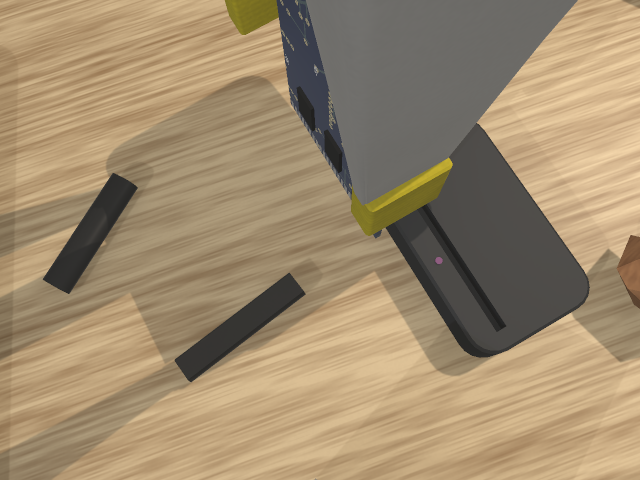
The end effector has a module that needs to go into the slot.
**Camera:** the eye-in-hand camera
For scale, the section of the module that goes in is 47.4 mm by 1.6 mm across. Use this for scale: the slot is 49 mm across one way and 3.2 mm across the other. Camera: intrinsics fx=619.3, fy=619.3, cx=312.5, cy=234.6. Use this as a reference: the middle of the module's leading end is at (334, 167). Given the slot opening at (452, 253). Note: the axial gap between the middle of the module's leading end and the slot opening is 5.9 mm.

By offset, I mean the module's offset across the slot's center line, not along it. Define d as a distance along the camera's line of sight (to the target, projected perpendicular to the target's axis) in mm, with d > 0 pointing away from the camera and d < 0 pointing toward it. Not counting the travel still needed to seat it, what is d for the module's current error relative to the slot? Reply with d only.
13.5
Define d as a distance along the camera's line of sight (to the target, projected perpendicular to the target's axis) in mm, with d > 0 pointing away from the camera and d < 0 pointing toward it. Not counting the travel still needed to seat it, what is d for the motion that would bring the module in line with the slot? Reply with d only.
-13.5
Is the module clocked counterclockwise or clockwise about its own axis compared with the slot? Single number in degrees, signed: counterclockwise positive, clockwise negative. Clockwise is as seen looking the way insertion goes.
0
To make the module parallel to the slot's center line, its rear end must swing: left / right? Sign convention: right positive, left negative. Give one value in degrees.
0
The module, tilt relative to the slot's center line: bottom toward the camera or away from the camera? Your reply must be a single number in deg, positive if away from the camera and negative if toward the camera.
-1
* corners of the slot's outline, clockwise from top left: (401, 184), (410, 179), (506, 326), (496, 332)
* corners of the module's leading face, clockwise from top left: (291, 105), (296, 102), (379, 234), (374, 237)
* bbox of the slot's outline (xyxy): [401, 179, 506, 332]
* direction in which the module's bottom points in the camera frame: [0.03, 0.27, 0.96]
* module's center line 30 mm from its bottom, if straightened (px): (332, 121)
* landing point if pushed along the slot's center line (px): (334, 175)
